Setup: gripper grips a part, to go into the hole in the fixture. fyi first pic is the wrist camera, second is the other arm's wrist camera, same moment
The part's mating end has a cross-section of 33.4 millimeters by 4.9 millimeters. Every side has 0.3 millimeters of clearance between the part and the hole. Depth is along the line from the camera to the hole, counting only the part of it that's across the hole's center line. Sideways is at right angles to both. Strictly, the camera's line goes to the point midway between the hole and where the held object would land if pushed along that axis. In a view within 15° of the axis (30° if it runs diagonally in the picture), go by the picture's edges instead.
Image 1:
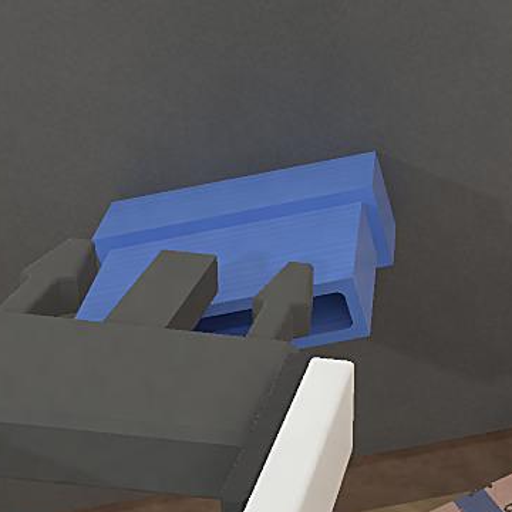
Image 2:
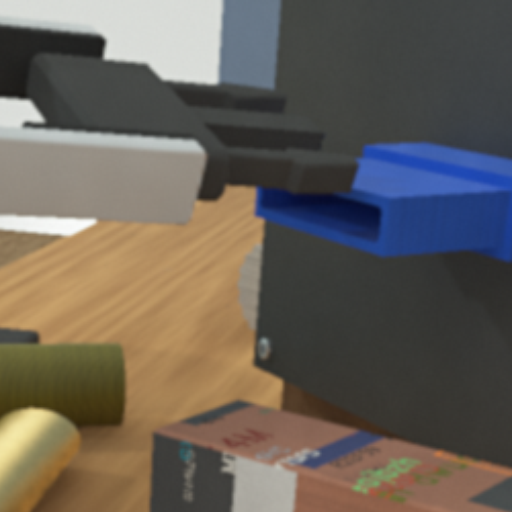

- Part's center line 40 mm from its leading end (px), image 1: (65, 438)
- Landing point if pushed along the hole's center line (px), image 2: (324, 139)
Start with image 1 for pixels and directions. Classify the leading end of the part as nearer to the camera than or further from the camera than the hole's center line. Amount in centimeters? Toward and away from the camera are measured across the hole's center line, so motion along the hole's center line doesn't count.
Nearer, 0.89 cm
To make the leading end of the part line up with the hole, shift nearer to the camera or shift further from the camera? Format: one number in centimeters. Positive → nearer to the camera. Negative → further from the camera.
-0.89
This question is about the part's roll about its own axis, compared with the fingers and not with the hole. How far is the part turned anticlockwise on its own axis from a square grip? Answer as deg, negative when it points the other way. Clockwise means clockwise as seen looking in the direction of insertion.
0
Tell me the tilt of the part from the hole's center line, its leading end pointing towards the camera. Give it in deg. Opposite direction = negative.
-1
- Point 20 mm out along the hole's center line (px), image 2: (211, 214)
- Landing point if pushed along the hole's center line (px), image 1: (194, 261)
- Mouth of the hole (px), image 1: (220, 333)
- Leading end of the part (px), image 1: (191, 269)
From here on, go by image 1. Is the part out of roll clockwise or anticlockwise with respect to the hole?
Clockwise
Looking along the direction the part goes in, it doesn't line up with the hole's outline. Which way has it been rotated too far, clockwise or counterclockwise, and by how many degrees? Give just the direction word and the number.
clockwise 16
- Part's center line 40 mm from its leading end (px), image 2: (78, 121)
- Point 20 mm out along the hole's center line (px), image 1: (194, 421)
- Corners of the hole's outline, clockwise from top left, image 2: (262, 175), (382, 207), (378, 243), (259, 208)
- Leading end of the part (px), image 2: (313, 139)
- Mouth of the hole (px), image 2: (317, 207)
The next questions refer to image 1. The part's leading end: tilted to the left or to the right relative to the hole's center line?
Right
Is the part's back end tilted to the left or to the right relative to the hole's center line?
Left
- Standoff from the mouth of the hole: 0.20 cm
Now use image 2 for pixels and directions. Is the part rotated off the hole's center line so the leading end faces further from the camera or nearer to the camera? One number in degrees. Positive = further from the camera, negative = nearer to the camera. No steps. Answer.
-5
